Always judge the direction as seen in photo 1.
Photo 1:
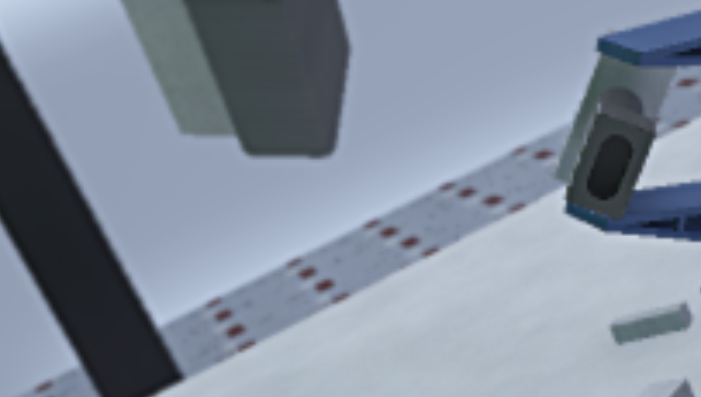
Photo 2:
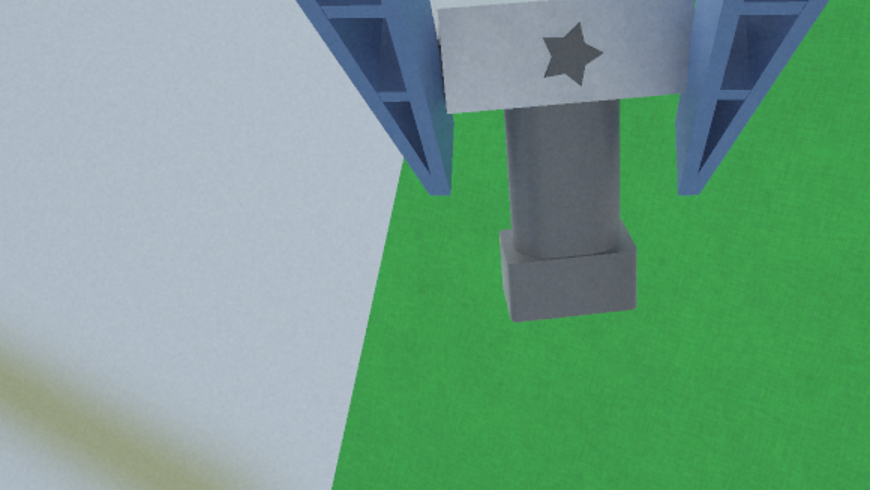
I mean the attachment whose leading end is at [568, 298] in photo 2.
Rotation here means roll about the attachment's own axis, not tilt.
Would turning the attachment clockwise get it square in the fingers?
No

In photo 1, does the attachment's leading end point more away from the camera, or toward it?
Toward
